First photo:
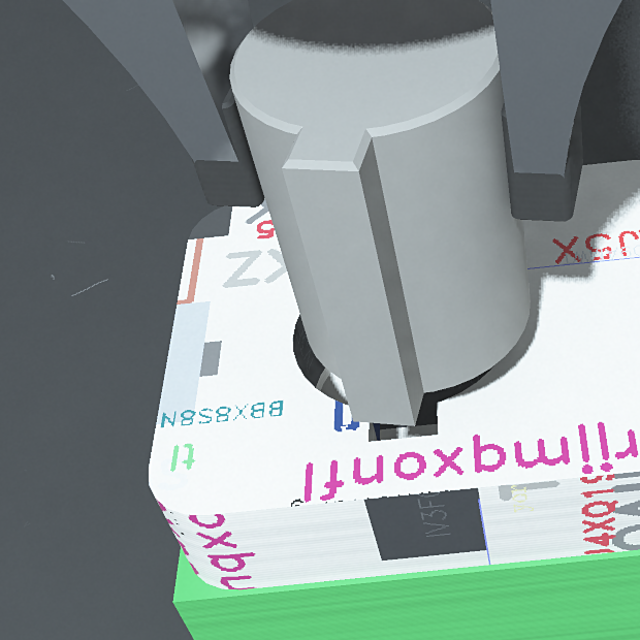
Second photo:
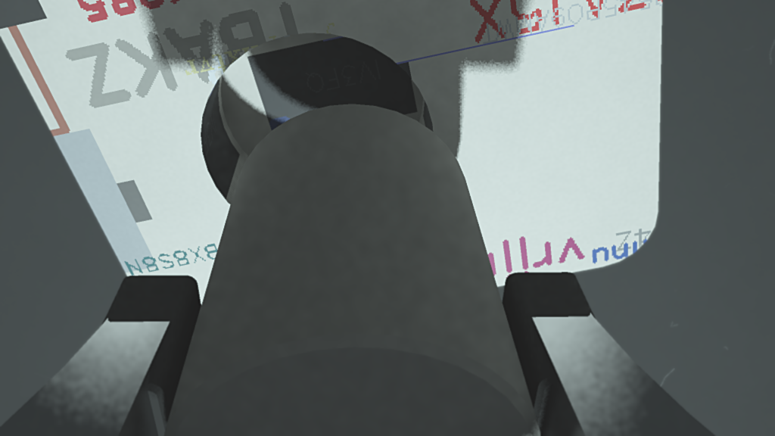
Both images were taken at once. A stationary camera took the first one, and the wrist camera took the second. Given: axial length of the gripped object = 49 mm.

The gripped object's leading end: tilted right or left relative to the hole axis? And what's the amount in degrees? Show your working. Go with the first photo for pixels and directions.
Leading end at (418, 312)
30 mm back along its center line: (389, 164)
If it were straight, that would be at (389, 164)
The difference has a component of 0.1 px left
At about 6.98 px/mm, that's 0.1 / 6.98 = 0.0 mm
Its back end leans asin(0.0 / 30) = 0° that way
So: 0°

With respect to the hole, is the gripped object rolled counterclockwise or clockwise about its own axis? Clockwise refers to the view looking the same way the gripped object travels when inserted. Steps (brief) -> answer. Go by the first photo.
Across its leading end, its midline runs from (316, 305) to (523, 318)
Matched to the hole, that would run from (312, 323) to (524, 301)
So it's rolled about 13° clockwise
So: clockwise

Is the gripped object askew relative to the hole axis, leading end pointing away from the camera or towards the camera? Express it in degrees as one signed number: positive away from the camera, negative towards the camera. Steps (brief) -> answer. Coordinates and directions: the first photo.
If it were straight, the gripped object would be seen about 46° from end-on
It's seen about 46° from end-on
Its back end leans 46 - 46 = 0°
So: 0

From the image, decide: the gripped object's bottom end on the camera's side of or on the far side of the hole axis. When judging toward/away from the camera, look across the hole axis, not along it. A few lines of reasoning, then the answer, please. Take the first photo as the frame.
The first photo: leading end at (418, 312), hole at (402, 326)
The second photo: leading end at (352, 210), hole at (318, 147)
Let g be the gap along the axis, d the offset away from the first photo's camera, and s the offset to the right in the first photo
s ≈ 3.1 mm
In the first photo it looks 1.8 mm out along the axis: 0.71 g + 0.7 d - 0.01 s = 1.8
In the second photo it looks 9.3 mm out along the axis: 0.45 g - 0.8 d - 0.4 s = 9.3
Solving: g = 10.0 mm, d = -7.5 mm
So: camera's side
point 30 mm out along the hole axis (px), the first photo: (373, 190)
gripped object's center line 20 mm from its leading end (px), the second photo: (353, 290)
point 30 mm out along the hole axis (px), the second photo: (309, 253)
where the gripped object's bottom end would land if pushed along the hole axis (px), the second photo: (352, 179)
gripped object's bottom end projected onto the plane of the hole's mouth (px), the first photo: (426, 354)
